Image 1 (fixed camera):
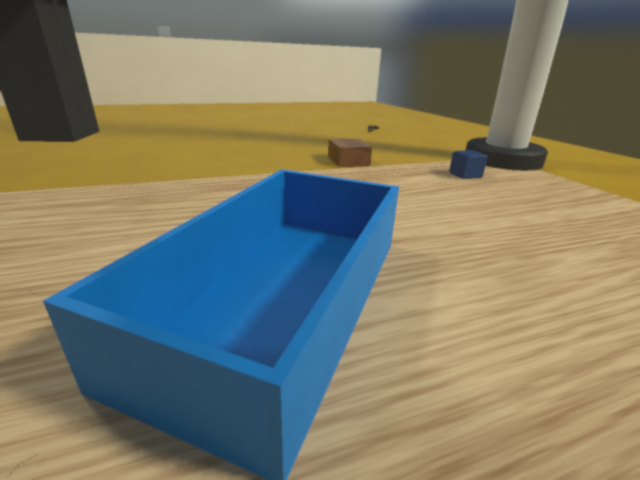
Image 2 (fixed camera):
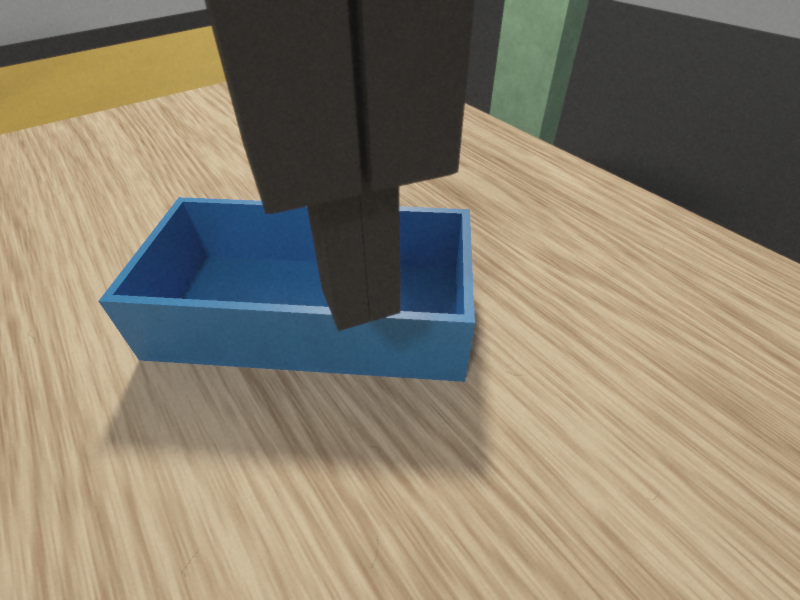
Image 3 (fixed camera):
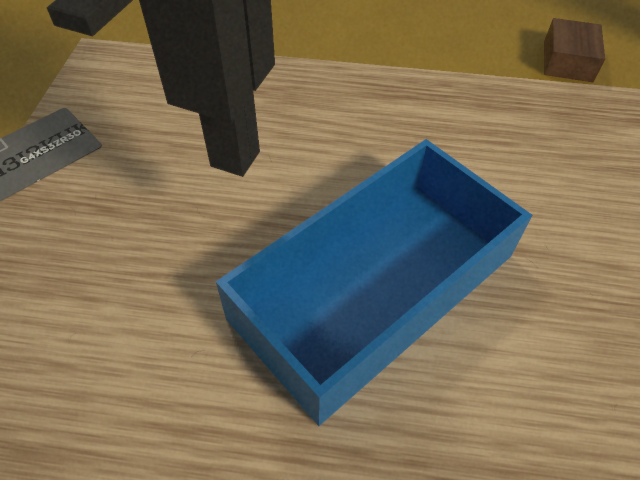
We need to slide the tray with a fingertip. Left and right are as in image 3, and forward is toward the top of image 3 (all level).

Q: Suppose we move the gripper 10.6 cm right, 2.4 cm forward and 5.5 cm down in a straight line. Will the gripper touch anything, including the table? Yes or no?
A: Yes
